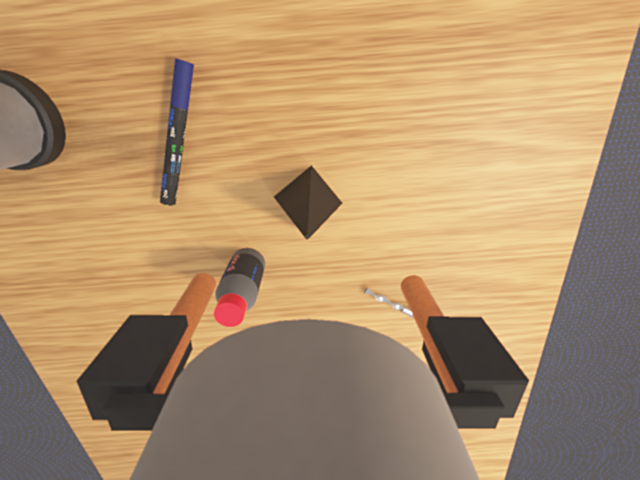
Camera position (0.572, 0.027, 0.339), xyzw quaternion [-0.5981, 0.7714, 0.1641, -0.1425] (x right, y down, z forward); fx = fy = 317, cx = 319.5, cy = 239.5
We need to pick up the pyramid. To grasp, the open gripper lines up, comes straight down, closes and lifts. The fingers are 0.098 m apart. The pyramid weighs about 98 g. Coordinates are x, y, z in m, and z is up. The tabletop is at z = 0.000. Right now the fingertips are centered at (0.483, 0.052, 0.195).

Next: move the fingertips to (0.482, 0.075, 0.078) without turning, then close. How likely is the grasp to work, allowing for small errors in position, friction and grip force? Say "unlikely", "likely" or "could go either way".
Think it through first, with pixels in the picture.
Open fingertips: (228, 215) and (341, 217)
Their height above the table: 0.078 m
Way in: clear.
The fingers overlap it by 0.018 m from their tips.
They only catch its edge, so the first finger pushes it aside.
Answer: unlikely

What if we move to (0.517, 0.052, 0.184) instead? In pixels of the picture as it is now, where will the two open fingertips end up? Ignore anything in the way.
(197, 216) and (385, 219)

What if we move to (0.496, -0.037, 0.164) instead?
(367, 201) and (533, 204)
